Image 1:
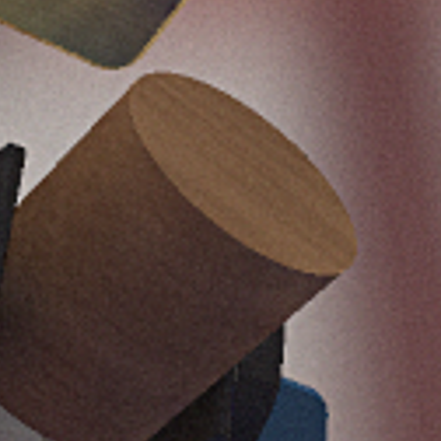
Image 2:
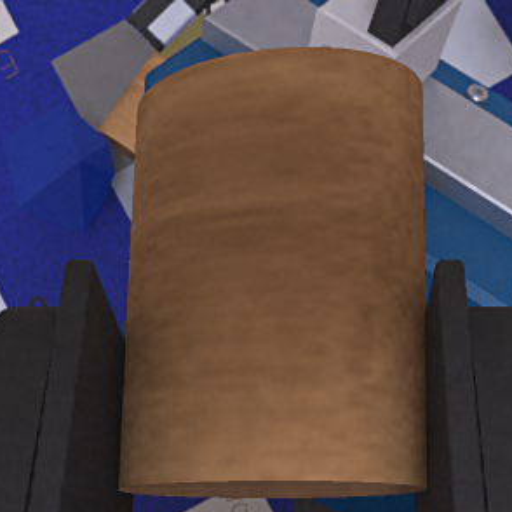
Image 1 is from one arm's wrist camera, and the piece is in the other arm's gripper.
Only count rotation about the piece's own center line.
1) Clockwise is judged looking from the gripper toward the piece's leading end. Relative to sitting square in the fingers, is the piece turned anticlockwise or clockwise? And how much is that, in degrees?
19 degrees anticlockwise
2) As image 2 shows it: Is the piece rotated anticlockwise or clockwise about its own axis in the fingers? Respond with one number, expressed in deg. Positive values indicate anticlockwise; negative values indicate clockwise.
19
